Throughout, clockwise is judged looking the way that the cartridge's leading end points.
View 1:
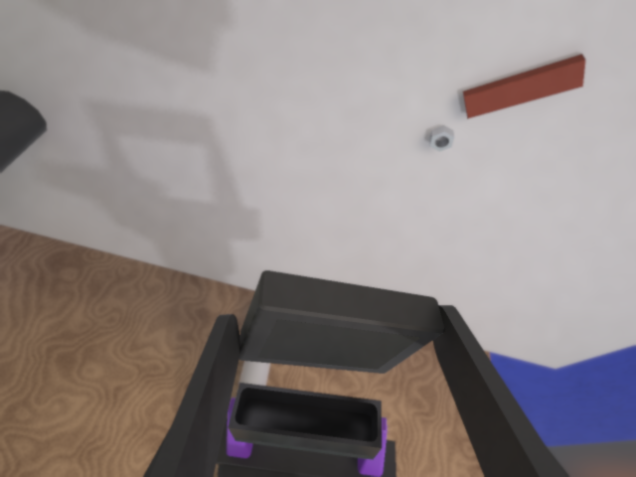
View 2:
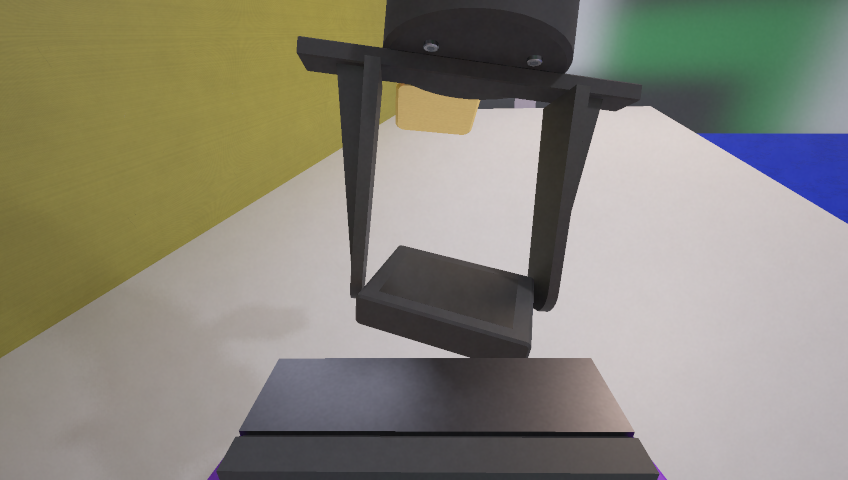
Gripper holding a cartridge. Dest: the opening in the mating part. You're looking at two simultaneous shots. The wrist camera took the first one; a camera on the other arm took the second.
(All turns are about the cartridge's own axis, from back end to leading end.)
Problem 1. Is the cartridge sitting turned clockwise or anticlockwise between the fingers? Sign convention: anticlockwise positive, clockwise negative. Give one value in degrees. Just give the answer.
-1
